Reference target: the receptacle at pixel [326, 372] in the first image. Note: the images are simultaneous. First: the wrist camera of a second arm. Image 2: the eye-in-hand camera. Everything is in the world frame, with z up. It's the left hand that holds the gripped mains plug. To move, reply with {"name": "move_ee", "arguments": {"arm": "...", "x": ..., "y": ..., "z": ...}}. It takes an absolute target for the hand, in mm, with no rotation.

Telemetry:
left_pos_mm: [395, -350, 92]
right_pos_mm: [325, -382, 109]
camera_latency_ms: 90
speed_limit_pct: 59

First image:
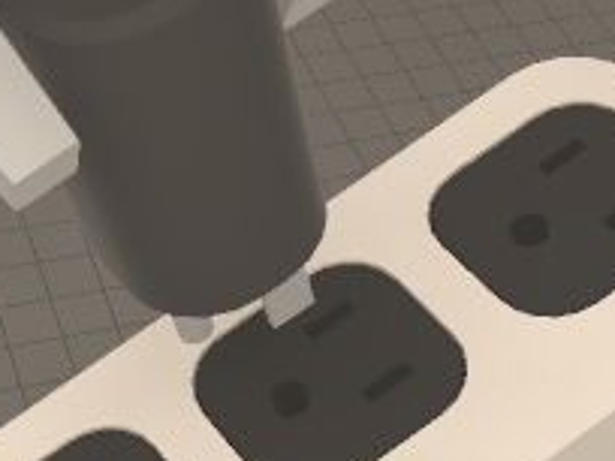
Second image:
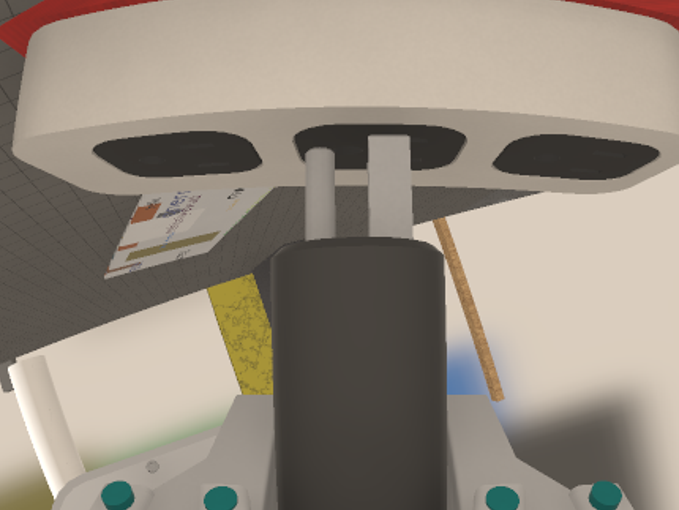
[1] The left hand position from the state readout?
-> [395, -350, 92]
